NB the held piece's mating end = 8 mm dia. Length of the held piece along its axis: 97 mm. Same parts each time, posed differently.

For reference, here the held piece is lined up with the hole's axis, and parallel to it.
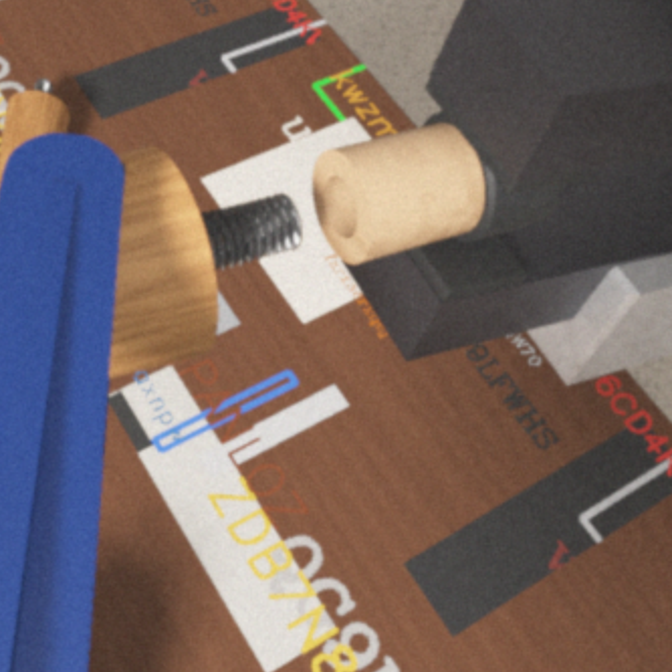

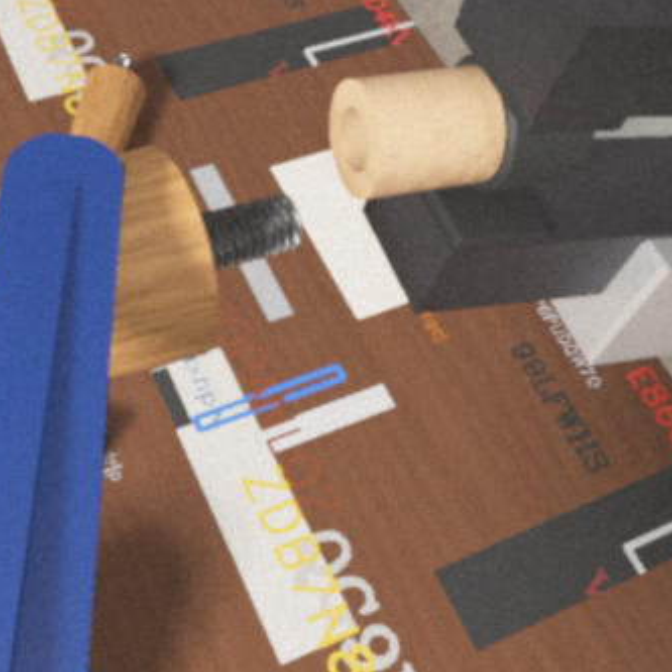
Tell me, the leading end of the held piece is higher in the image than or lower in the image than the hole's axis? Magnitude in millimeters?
Lower, 9.2 mm

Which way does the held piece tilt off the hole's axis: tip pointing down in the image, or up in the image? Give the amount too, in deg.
Up, 5.3°

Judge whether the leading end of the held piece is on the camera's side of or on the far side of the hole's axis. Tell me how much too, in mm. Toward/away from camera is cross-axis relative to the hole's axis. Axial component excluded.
Far side, 3.3 mm

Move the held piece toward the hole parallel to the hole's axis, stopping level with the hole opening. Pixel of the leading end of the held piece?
(353, 210)

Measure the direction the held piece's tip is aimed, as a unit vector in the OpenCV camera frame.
[0.90, -0.25, 0.36]

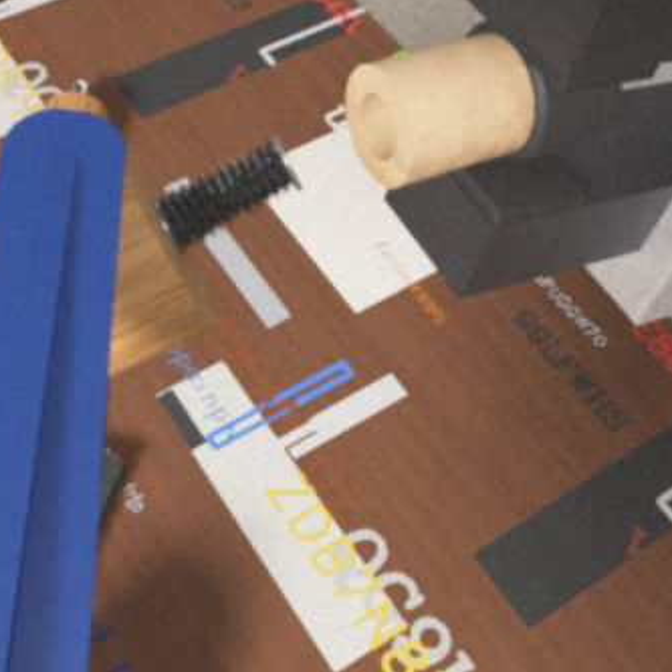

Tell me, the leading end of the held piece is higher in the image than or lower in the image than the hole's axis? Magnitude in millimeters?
Lower, 1.0 mm

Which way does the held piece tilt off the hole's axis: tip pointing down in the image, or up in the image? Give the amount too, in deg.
Up, 12.4°

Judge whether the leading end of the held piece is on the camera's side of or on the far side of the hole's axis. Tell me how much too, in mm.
Camera's side, 1.0 mm

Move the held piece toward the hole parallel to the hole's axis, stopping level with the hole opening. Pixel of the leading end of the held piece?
(383, 134)

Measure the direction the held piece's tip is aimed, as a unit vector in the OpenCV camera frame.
[0.88, -0.47, -0.06]

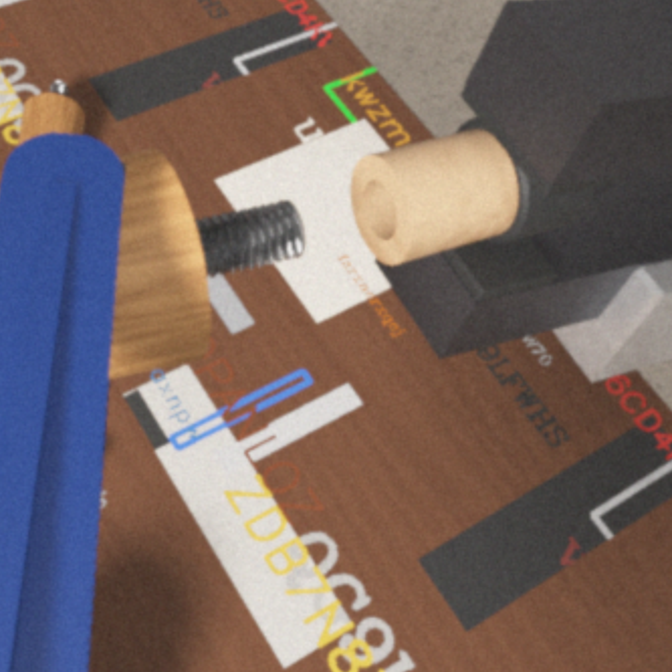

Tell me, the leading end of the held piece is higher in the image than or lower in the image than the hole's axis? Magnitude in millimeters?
Higher, 0.7 mm

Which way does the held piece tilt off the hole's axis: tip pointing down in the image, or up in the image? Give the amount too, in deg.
Down, 2.2°

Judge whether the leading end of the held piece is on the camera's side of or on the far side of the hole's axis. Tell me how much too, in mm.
Camera's side, 4.7 mm

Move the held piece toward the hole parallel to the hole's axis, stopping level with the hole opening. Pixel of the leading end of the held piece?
(395, 201)

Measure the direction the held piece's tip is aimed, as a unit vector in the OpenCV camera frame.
[0.93, -0.22, 0.31]

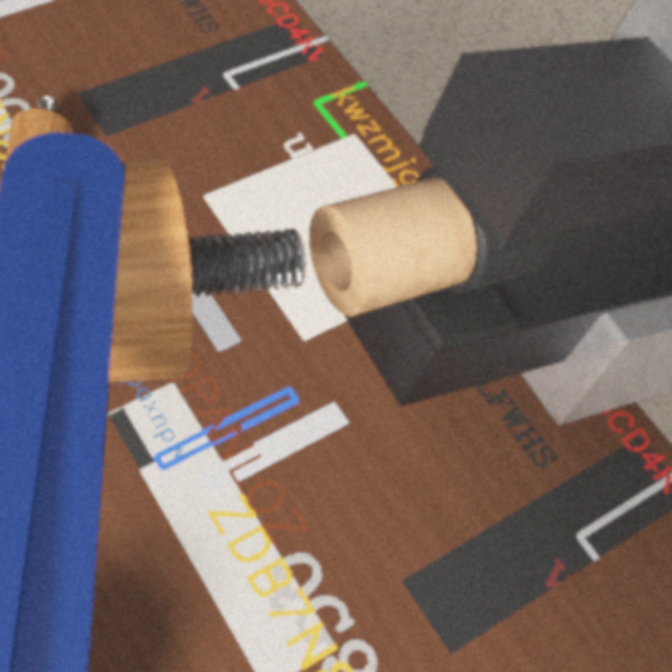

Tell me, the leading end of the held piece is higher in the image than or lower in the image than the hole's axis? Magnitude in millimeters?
Higher, 1.8 mm

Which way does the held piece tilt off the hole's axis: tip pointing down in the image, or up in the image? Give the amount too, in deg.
Down, 10.2°

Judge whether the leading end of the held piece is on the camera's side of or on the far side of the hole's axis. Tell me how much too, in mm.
Camera's side, 8.2 mm

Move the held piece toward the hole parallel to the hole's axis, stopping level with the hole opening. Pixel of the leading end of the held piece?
(359, 240)

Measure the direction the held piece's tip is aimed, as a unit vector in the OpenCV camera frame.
[0.97, -0.08, 0.24]

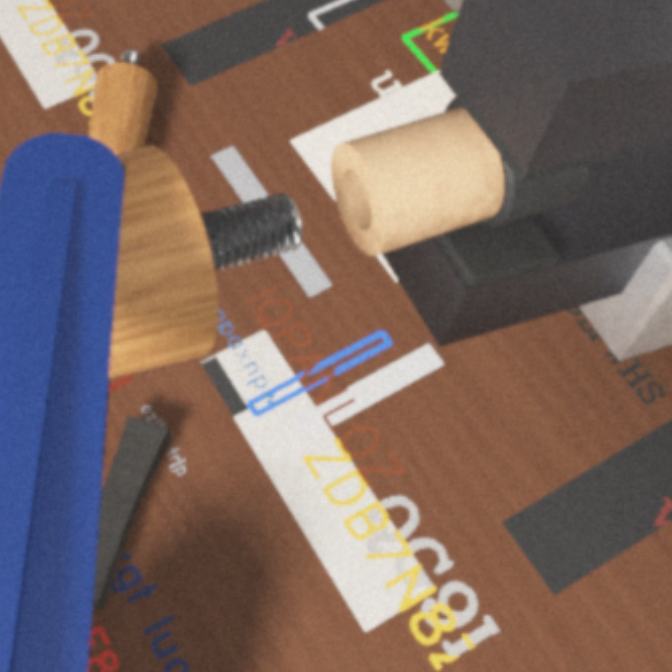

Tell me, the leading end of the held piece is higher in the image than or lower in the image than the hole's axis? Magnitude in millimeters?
Higher, 0.1 mm

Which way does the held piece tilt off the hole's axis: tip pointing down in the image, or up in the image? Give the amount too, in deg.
Down, 2.7°

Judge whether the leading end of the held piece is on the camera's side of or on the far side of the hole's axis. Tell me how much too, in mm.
Camera's side, 0.1 mm

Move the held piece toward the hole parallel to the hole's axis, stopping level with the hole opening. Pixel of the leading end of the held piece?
(356, 199)

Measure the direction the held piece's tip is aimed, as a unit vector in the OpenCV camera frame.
[0.90, -0.25, 0.36]

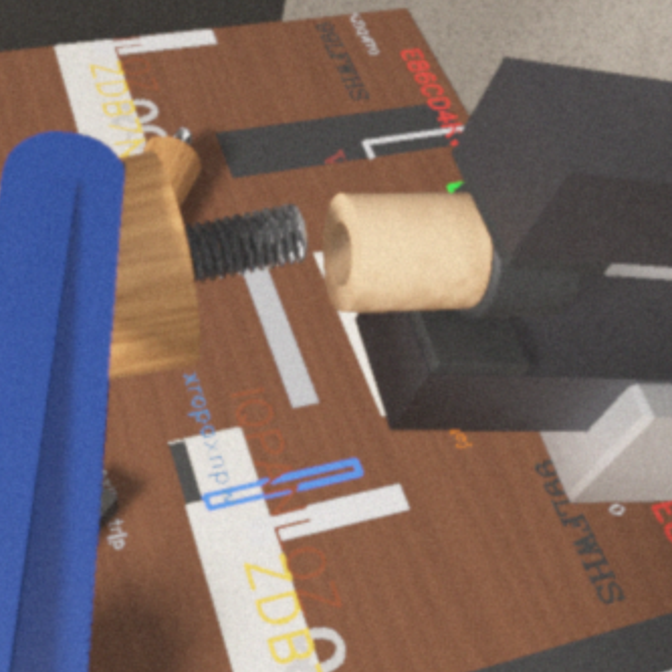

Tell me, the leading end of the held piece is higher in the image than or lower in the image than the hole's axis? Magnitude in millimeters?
Higher, 2.8 mm

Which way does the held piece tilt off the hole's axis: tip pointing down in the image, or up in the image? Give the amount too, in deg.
Up, 9.9°

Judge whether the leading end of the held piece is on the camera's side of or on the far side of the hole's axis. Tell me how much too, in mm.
Camera's side, 3.6 mm

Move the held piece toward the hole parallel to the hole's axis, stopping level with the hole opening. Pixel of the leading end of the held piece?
(350, 231)

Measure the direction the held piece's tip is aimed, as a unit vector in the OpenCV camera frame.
[0.96, -0.20, 0.21]
